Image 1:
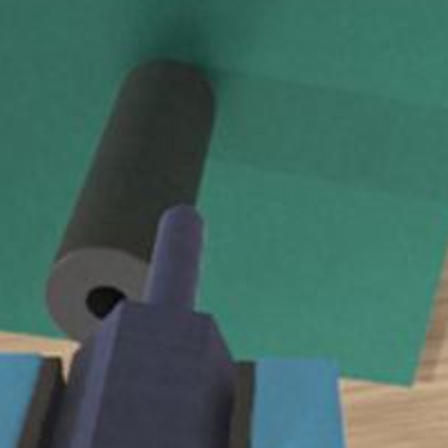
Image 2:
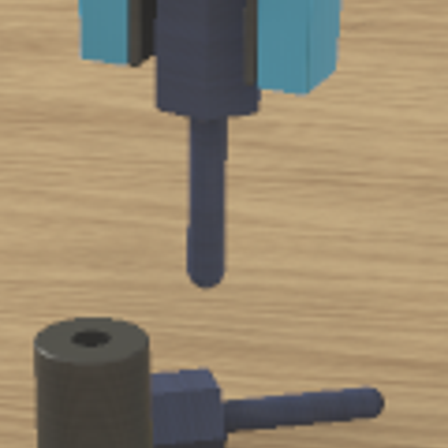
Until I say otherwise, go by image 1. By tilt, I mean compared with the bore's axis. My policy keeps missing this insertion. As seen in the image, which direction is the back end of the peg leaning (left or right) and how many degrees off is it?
Right, 1.8 degrees
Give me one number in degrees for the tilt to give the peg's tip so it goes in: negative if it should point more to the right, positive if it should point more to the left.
-1.8°
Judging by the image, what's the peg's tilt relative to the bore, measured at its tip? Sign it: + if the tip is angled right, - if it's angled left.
-1.8°
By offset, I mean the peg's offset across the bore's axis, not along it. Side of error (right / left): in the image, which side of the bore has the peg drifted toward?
Right
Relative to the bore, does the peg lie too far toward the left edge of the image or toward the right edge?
It lies too far toward the right edge.
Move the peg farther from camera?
Yes
